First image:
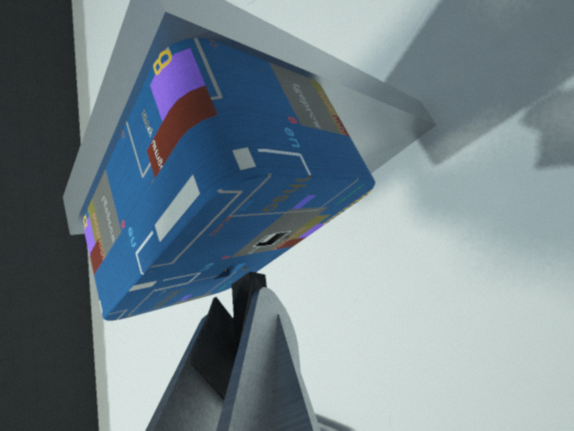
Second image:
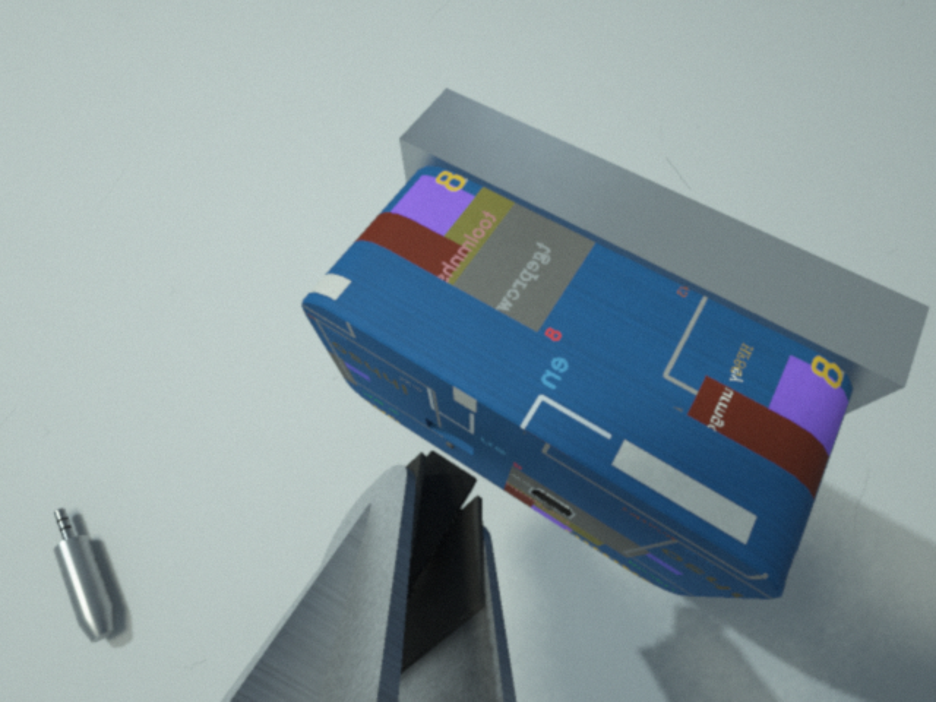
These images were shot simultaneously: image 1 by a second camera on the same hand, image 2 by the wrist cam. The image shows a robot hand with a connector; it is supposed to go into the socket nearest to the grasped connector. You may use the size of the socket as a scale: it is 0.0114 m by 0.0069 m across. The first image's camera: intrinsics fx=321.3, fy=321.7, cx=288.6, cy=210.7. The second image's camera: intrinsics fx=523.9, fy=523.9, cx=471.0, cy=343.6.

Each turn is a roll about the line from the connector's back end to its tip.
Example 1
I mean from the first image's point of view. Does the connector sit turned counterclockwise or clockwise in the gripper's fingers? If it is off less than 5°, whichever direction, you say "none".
counterclockwise

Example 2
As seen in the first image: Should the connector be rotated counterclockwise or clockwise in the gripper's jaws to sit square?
clockwise

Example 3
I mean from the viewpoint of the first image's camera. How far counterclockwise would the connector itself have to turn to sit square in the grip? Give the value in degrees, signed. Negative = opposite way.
-25.2
